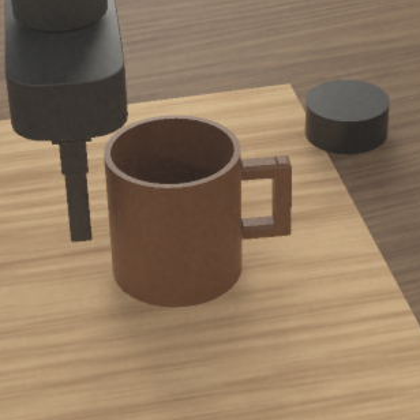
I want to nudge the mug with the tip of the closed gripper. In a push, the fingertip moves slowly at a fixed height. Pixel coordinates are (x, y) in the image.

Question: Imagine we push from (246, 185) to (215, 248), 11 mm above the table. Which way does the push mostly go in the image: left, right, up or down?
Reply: down

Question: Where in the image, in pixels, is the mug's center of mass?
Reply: (186, 218)

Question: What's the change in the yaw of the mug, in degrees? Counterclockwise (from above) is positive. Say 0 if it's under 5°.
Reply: -36
